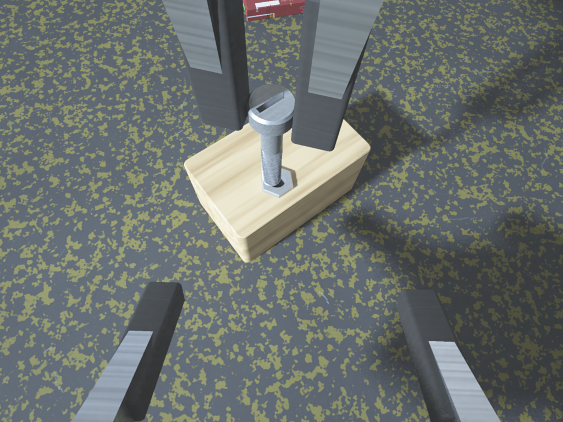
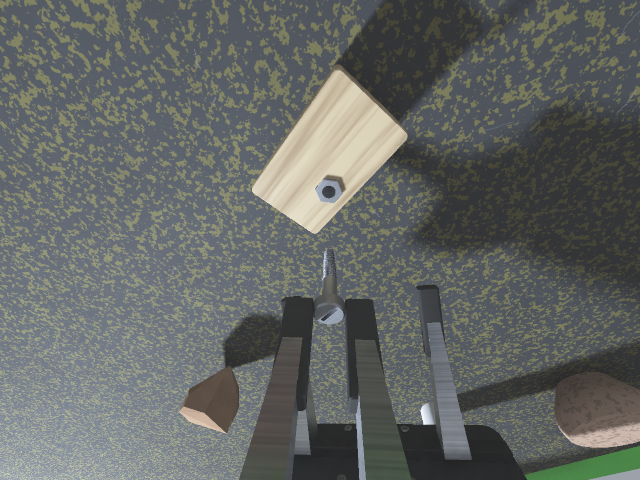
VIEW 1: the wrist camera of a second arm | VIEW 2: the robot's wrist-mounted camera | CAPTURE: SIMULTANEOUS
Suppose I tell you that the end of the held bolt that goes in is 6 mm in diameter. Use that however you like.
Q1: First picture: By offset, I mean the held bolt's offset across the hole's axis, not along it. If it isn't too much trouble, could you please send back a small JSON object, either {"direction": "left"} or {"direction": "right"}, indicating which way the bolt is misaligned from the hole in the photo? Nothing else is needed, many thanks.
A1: {"direction": "left"}
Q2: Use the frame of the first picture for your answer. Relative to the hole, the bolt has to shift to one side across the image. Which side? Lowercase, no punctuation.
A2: right
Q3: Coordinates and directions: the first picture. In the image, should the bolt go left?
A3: No
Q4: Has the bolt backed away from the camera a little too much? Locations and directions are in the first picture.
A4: No
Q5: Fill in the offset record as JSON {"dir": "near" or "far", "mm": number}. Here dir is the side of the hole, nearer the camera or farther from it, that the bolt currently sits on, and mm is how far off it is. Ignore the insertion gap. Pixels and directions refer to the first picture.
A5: {"dir": "near", "mm": 15.9}
